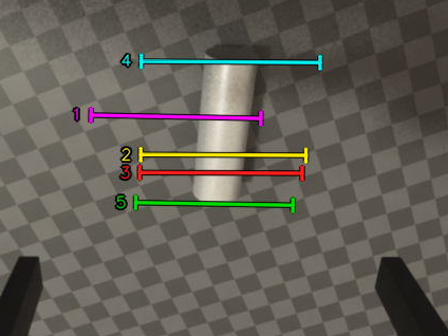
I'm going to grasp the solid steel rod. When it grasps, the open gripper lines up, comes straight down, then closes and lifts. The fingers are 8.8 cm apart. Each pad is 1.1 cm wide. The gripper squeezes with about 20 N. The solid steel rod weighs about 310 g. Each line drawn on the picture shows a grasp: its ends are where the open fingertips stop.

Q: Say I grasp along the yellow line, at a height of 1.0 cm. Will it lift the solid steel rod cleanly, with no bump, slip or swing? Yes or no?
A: Yes
